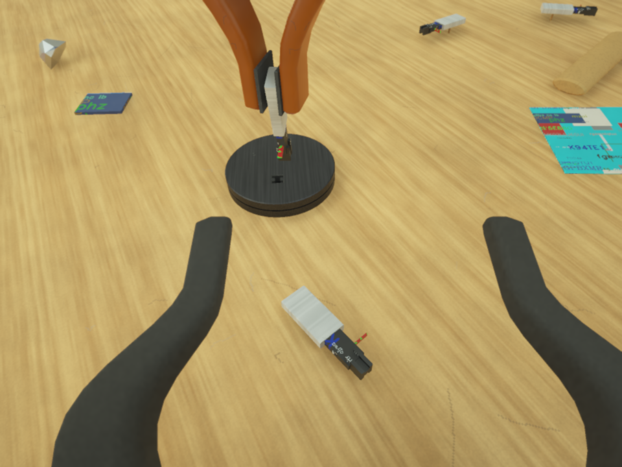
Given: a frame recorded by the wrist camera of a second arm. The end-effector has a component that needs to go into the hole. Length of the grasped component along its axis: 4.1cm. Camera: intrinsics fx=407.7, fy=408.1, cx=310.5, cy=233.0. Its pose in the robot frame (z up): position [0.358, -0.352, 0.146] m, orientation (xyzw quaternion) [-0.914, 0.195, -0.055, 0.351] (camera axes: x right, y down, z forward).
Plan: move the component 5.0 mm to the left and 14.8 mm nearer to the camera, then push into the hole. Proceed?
No. That move goes the wrong way. Swing the component's upper end 3 degrees to the right and 9 degrees further from the camera, pivoting on its lower end. Twist it 10 degrees anticlockwise, as seen from its upper end. Move the component 5.0 mm to the left and 14.8 mm further from the camera. Then push it straight in.
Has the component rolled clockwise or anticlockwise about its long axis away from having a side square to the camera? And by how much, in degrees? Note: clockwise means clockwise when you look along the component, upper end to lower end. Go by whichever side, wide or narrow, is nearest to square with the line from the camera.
Hard to tell from this view: somewhere between 21 degrees clockwise and 13 degrees anticlockwise. A closer look or another angle would help.
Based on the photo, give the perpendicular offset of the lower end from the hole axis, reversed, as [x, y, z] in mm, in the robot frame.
[-0.6, 15.6, 0.0]
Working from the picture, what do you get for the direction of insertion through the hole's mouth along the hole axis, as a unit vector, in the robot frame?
[0.00, 0.00, -1.00]
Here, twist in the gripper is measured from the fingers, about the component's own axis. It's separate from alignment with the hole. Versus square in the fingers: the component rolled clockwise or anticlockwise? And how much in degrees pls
Can't tell exactly from this view: probably between 7 degrees clockwise and 27 degrees anticlockwise. I'd look again from closer, or from another side.
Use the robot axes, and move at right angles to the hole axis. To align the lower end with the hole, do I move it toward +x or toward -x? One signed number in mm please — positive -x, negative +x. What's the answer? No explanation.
+0.6
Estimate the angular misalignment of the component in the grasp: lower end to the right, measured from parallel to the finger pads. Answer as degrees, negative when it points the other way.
-1
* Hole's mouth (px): (277, 178)
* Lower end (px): (285, 156)
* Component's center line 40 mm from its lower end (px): (272, 78)
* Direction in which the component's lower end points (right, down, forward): [0.06, 0.53, 0.84]
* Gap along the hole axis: 24.9 mm
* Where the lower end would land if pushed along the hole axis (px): (289, 197)
